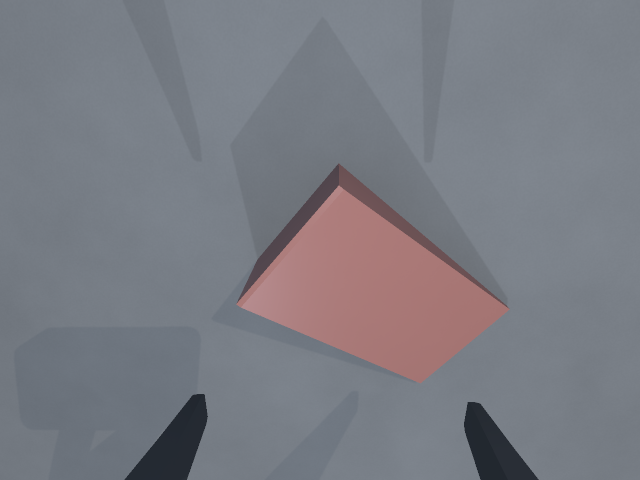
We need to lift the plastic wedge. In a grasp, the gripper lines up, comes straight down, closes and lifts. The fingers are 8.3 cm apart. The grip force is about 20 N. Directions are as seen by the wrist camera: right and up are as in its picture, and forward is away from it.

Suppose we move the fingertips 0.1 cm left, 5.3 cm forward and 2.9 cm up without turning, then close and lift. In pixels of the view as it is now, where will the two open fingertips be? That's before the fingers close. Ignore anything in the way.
(238, 292) and (419, 295)

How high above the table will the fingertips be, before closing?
-0.2 cm

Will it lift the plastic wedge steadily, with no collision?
No

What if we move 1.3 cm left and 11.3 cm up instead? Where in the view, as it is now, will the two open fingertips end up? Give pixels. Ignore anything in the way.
(164, 58) and (423, 56)

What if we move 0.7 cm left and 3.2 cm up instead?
(183, 306) and (442, 311)
